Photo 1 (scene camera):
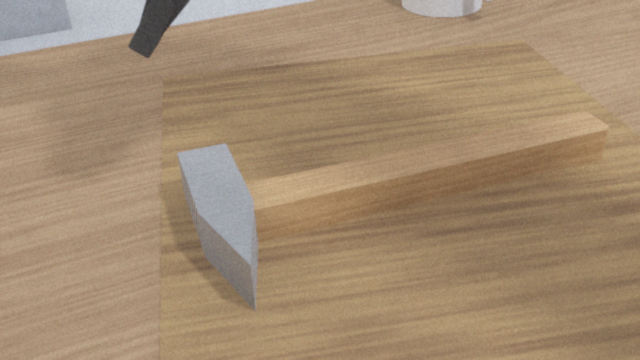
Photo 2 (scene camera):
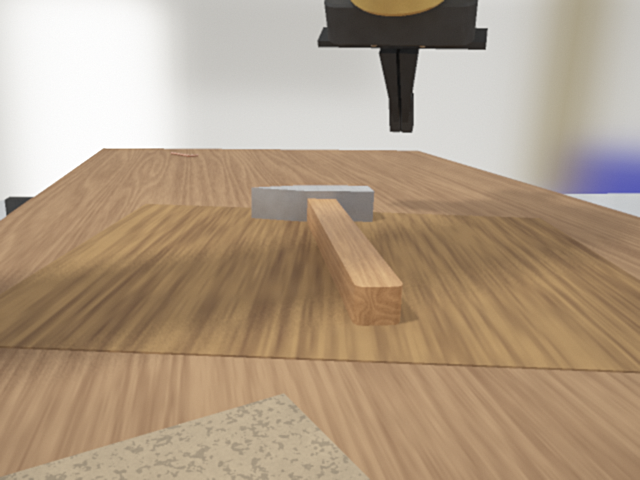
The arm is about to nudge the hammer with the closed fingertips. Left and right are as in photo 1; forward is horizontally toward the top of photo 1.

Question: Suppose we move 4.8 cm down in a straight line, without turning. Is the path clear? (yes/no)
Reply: yes
